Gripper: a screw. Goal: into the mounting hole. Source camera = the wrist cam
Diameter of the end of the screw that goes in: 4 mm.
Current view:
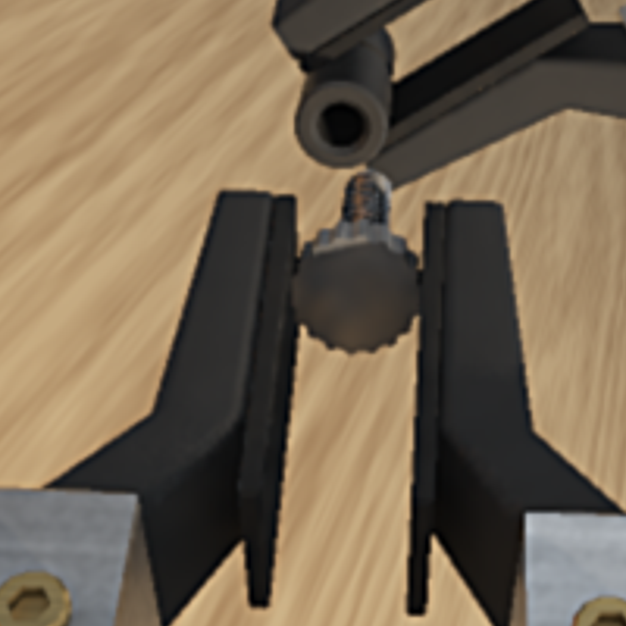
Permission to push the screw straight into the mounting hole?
No. Move the screw 3.3 mm left and 0.6 mm farther from the camera. Then push it straight in.

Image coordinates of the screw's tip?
[368, 191]

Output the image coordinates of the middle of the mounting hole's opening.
[340, 127]

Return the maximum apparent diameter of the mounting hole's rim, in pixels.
49 px

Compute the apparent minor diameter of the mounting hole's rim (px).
45 px

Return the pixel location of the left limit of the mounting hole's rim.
[316, 123]

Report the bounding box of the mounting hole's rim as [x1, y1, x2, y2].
[316, 104, 364, 150]

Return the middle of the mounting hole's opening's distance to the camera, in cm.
14.9 cm

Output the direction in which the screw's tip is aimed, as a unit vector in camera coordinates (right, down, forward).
[0.01, -0.42, 0.91]

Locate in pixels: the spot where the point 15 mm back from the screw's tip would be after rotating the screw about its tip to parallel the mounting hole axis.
[358, 268]

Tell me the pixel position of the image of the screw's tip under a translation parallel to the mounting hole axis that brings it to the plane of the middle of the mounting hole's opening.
[376, 127]
